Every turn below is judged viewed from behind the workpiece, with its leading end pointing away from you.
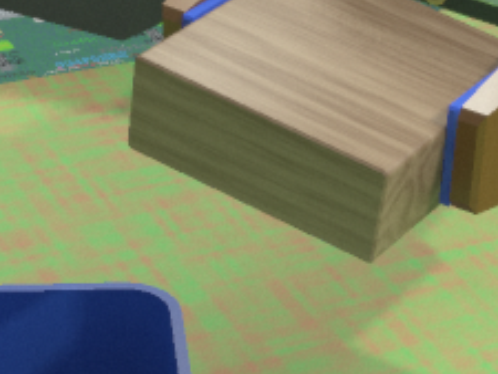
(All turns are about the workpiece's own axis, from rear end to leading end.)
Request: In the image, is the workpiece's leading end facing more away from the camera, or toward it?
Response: toward
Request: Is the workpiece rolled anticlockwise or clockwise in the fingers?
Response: anticlockwise
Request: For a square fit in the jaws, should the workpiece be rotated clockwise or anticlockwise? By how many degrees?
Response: clockwise, 5.8°
